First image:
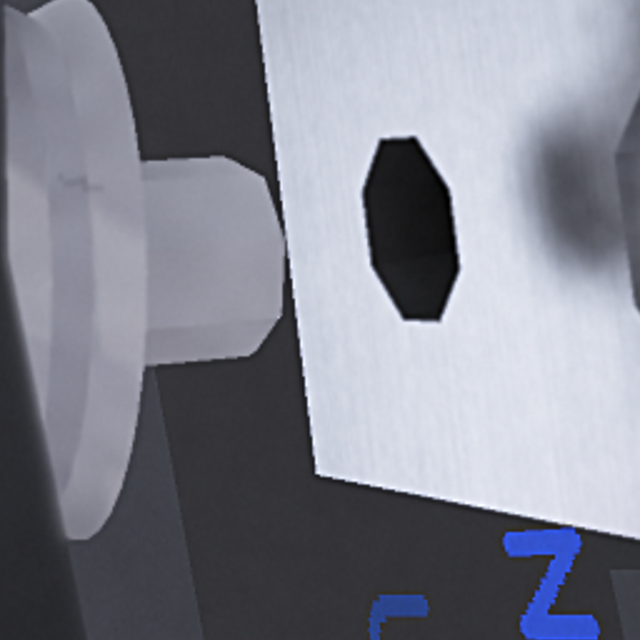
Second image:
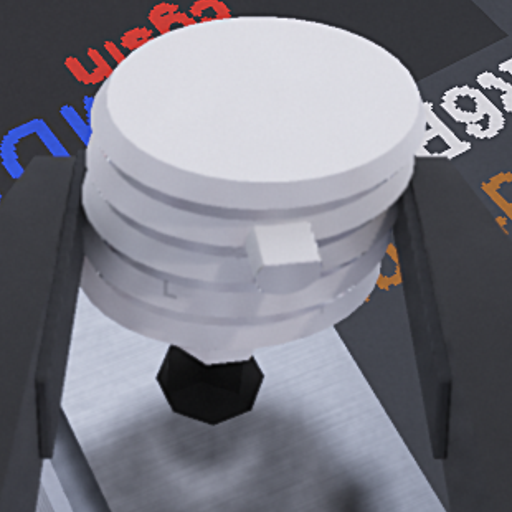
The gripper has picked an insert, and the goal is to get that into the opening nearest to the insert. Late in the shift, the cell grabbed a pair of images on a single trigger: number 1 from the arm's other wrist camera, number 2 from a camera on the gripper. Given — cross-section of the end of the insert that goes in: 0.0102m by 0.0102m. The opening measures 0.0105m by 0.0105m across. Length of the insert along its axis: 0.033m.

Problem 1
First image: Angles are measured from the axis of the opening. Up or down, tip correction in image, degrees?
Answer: Up 4°
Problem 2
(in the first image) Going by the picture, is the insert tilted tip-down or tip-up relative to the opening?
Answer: tip-down
